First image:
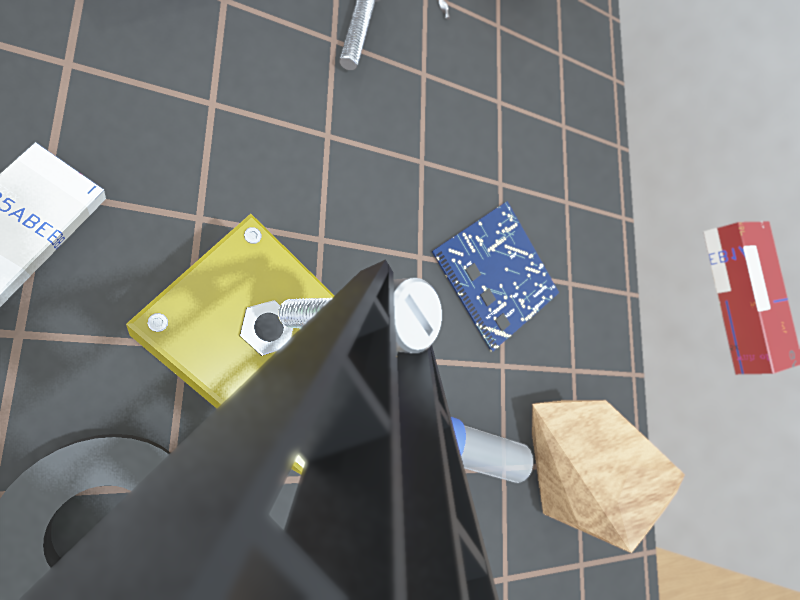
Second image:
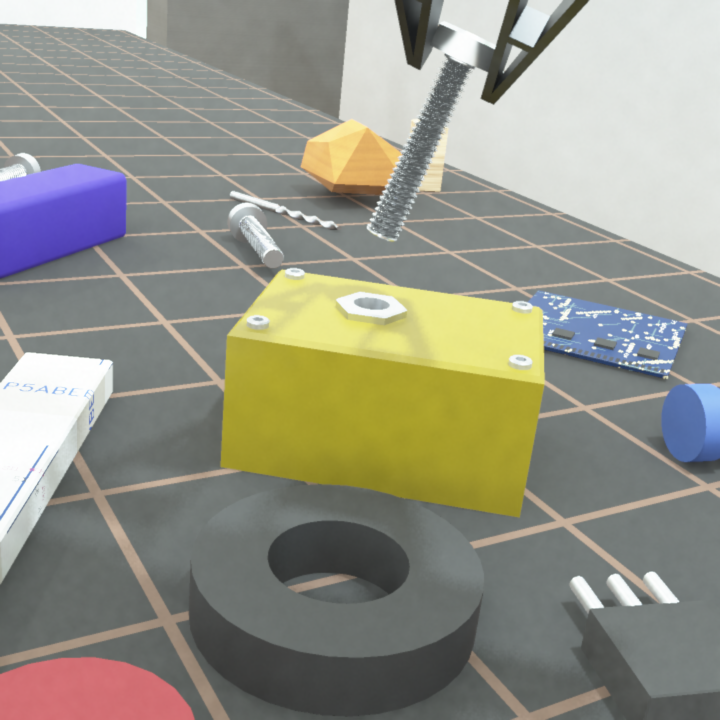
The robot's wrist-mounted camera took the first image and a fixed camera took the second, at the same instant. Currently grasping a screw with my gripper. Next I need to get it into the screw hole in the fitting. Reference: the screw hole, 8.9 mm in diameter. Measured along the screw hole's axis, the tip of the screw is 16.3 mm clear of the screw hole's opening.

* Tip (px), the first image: (290, 313)
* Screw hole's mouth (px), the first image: (269, 327)
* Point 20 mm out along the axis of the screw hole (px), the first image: (285, 318)
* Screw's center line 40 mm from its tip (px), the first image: (388, 315)
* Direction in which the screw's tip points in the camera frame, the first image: [-0.69, 0.01, 0.72]
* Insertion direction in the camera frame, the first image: [-0.46, 0.16, 0.87]
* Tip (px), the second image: (381, 234)
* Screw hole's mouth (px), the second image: (371, 303)
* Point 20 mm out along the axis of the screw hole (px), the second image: (380, 222)
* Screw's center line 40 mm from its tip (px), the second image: (454, 73)
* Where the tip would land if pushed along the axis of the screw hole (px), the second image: (374, 299)
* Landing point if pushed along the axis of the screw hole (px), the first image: (276, 320)

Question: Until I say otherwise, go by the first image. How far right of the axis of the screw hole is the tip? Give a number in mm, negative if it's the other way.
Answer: 2.0

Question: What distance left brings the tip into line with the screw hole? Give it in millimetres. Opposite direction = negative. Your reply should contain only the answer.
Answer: 2.0

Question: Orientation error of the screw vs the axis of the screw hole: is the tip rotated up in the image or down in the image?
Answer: Up

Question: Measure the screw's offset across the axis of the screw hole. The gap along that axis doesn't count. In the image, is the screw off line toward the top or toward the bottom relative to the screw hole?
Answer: Toward the top

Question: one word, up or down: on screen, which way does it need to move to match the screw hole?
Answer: down

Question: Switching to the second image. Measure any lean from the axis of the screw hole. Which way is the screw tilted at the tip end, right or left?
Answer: Left

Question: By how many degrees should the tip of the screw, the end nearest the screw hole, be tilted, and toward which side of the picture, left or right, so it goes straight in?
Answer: 17.9° to the right
